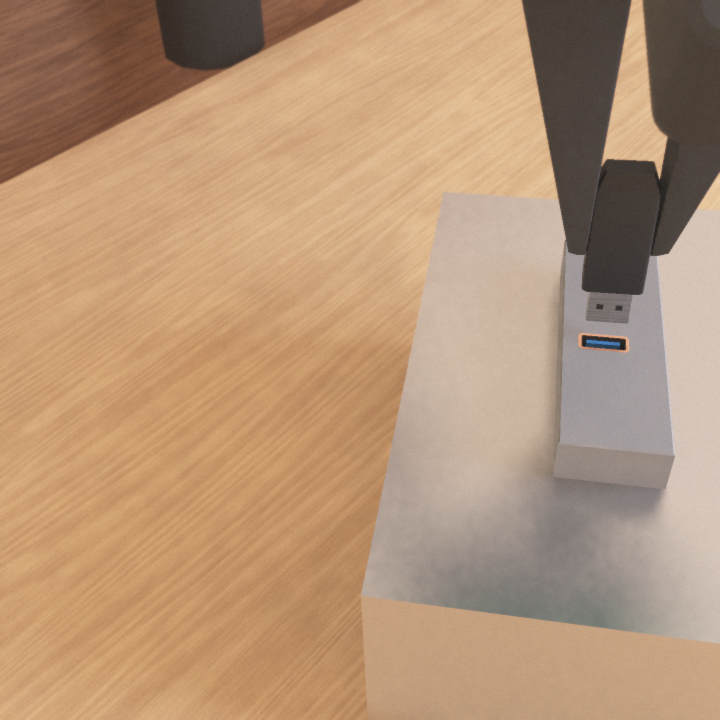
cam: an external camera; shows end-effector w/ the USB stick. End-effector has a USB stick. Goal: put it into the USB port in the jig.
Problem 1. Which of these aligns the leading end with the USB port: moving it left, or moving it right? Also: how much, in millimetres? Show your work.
Leading end at (606, 317), USB port at (603, 342)
Gap along the axis ≈ 6.9 mm
Pushed straight in, it lands at (603, 335)
Its miss has a component of 1.4 px left
Scale that way ≈ 3.52 px/mm
Offset = 1.4 / 3.52 = 0.4 mm
Final answer: 0.4 mm right
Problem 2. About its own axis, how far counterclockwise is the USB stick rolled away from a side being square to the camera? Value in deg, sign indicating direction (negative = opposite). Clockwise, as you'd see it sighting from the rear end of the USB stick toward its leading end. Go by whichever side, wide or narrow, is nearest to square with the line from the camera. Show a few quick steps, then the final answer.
Across its leading end, its midline runs from (585, 316) to (628, 319)
Square to the camera, that would run from (585, 314) to (628, 320)
So it's rolled about 6° counterclockwise
Final answer: 6
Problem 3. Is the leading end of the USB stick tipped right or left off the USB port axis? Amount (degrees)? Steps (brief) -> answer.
Leading end at (606, 317)
50 mm back along its center line: (630, 166)
If it were straight, that would be at (634, 166)
The difference has a component of 4.5 px left
At about 4.07 px/mm, that's 4.5 / 4.07 = 1.1 mm
Its rear end leans asin(1.1 / 50) = 1° that way, so its leading end points right
Final answer: 1° right
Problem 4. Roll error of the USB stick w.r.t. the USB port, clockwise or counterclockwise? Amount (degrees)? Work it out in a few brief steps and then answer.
Across its leading end, its midline runs from (585, 316) to (628, 319)
Matched to the USB port, that would run from (585, 316) to (628, 319)
So it's rolled about 0°
Final answer: 0°
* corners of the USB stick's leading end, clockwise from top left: (585, 311), (628, 314), (628, 324), (585, 321)
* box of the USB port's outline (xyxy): [581, 334, 626, 350]
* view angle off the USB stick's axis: 51°
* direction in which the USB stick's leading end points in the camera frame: [0.06, 0.74, 0.67]
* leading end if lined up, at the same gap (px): (607, 324)
